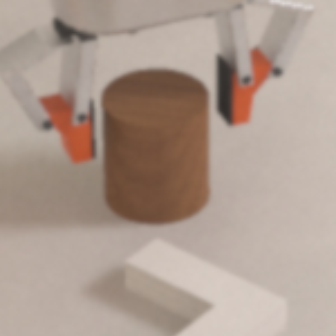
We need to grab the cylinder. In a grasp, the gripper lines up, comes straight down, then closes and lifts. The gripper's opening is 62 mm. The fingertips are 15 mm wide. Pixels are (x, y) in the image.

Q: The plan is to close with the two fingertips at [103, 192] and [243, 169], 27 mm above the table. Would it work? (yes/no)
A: no
